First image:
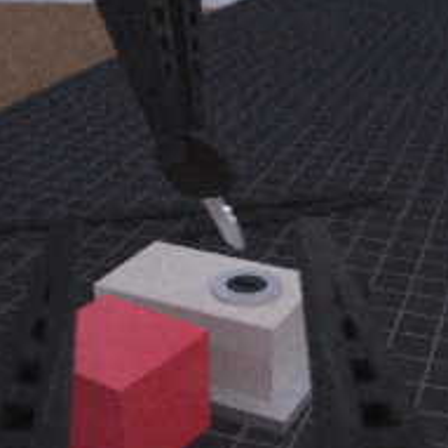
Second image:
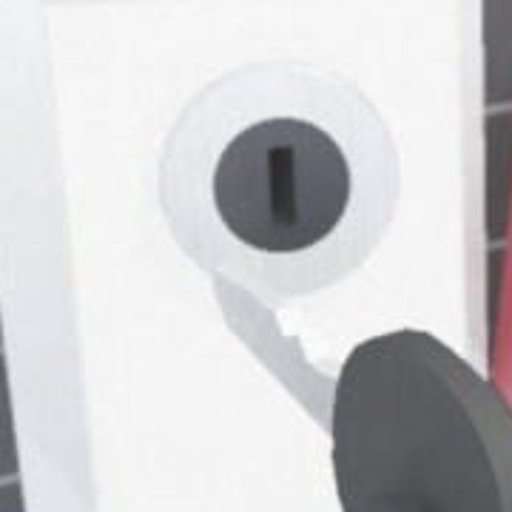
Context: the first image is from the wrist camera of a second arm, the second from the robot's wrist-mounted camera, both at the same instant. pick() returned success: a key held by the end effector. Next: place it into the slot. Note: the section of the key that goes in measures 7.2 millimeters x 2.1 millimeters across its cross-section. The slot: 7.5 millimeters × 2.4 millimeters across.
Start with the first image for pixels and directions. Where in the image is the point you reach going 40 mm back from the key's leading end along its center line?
(185, 148)
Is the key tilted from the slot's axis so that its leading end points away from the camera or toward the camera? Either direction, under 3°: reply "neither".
Away
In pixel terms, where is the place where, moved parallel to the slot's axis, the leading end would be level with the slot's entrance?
(241, 272)
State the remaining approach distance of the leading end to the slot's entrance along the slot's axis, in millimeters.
9 mm
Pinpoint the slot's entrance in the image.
(246, 284)
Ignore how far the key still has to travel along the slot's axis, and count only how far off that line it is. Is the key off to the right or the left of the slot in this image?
The left
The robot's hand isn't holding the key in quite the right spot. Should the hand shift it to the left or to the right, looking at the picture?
It should shift it to the right.
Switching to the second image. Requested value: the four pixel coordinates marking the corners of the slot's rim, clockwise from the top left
(266, 147), (292, 145), (297, 223), (271, 225)
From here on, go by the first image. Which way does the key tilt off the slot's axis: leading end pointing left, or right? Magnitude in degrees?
Right, 25°
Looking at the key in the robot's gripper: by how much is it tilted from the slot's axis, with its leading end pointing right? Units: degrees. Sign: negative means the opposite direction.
25
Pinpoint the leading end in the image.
(241, 246)
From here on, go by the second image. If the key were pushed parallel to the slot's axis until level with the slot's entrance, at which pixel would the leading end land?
(213, 245)
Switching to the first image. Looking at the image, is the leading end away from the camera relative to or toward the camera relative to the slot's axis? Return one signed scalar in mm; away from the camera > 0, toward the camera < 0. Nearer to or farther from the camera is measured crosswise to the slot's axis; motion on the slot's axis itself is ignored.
8
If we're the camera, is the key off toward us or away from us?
away from us
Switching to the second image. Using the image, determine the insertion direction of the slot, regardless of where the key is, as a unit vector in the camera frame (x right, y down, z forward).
[-0.19, -0.40, 0.90]
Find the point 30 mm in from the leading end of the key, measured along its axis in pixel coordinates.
(402, 461)
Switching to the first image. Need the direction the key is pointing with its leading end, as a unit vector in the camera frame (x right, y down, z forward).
[0.46, 0.74, 0.49]
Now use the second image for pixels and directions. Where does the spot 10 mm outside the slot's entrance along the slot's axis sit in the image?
(296, 215)
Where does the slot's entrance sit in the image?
(282, 186)
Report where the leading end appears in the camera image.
(222, 273)
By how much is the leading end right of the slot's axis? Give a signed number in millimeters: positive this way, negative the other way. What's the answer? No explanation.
-8
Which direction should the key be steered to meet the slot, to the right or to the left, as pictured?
It should be steered to the right.
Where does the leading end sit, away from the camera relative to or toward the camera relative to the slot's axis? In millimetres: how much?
Away, 3 mm
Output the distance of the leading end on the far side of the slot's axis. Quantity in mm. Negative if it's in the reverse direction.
3
